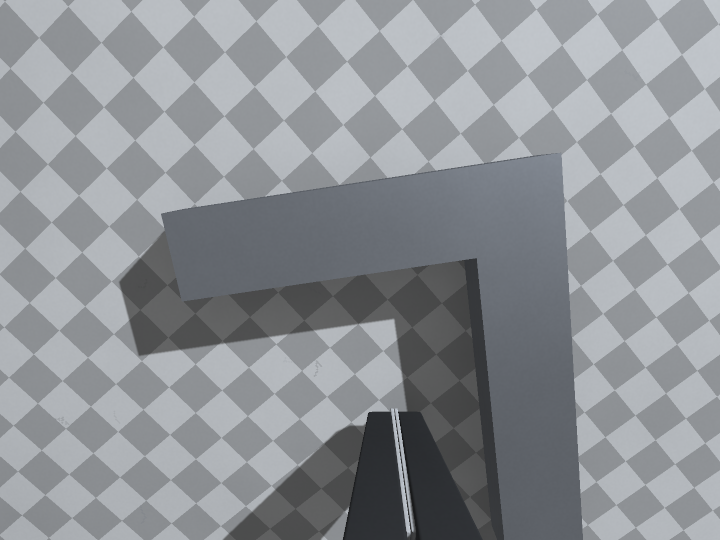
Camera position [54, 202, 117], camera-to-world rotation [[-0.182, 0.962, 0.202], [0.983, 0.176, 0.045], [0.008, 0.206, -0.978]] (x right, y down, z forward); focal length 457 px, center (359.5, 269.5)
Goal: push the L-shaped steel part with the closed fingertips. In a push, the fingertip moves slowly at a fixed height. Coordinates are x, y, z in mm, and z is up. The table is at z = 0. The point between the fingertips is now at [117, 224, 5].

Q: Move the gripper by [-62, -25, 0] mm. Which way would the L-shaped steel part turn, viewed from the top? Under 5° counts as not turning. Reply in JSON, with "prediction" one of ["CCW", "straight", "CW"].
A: {"prediction": "CW"}
